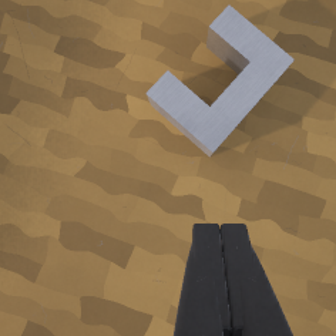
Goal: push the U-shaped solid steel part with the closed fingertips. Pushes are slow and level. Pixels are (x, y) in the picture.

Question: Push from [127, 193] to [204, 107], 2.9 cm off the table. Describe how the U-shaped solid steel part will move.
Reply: It slides along with almost no turn.
